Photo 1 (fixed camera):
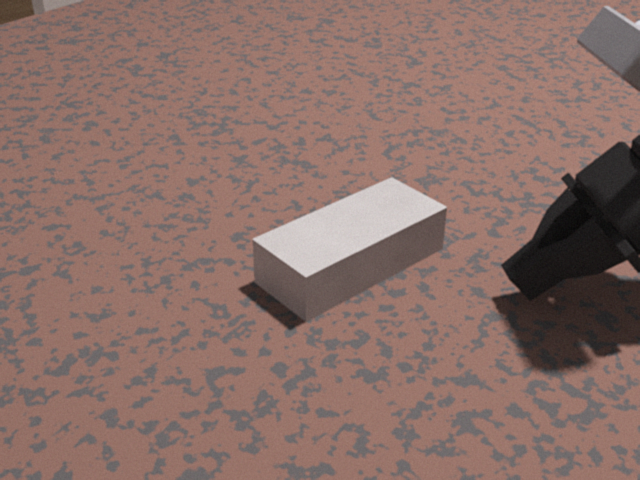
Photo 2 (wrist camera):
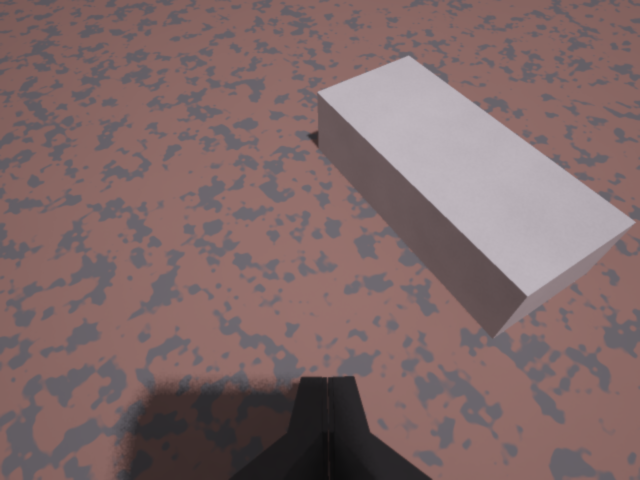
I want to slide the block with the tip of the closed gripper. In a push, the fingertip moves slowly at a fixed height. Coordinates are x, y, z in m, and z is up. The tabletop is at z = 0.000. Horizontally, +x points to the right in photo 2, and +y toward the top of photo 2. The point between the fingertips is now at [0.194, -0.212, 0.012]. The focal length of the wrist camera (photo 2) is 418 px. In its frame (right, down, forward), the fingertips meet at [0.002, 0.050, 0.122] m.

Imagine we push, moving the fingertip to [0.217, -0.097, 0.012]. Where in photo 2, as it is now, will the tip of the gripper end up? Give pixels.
[377, 143]

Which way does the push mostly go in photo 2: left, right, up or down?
up

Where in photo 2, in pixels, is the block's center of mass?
[445, 178]

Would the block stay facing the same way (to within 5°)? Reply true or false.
false
